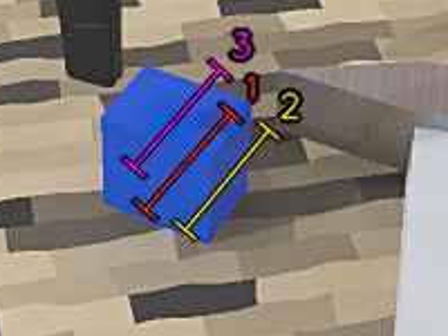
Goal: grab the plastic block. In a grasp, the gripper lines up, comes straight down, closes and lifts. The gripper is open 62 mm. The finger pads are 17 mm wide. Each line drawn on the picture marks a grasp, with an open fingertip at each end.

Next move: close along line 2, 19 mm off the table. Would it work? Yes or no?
Yes
